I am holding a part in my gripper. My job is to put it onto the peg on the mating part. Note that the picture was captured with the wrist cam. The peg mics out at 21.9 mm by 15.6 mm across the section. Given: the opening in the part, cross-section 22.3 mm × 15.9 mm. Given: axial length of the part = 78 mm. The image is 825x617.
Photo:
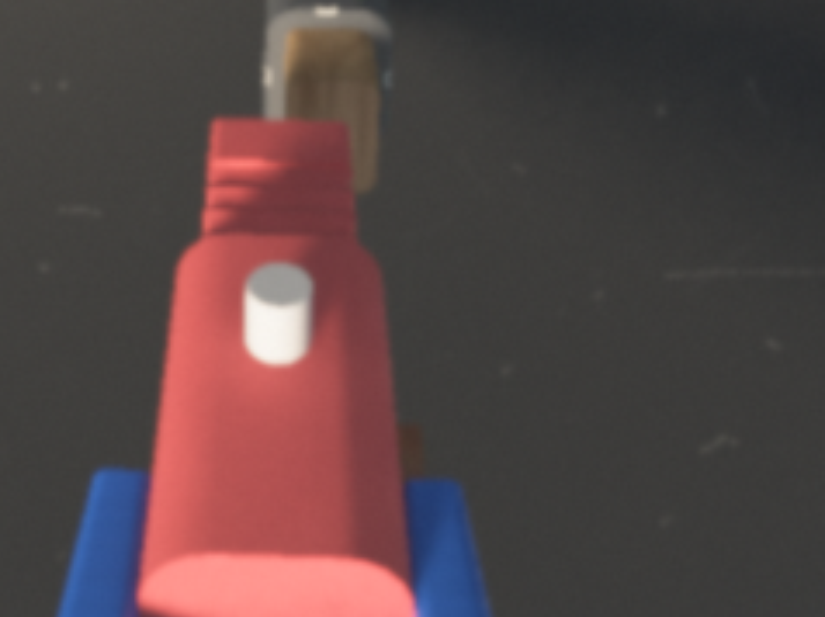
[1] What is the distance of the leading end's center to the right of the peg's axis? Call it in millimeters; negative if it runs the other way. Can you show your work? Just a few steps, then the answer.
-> Leading end at (280, 193), peg at (330, 138)
Gap along the axis ≈ 17.7 mm
Pushed straight on, it lands at (281, 126)
Its miss has a component of 49.3 px to the left
Scale that way ≈ 5.98 px/mm
Offset = 49.3 / 5.98 = 8.2 mm
=> -8.2
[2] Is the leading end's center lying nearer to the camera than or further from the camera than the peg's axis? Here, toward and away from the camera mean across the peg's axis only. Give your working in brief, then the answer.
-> Leading end at (280, 193), peg at (330, 138)
Gap along the axis ≈ 17.7 mm
Pushed straight on, it lands at (281, 126)
Its miss has a component of 12.0 px nearer to the camera
Scale that way ≈ 5.05 px/mm
Offset = 12.0 / 5.05 = 2.4 mm
=> Nearer
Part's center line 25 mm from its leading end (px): (279, 308)
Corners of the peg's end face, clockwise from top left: (285, 80), (379, 82), (374, 193), (283, 191)
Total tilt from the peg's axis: 0 deg
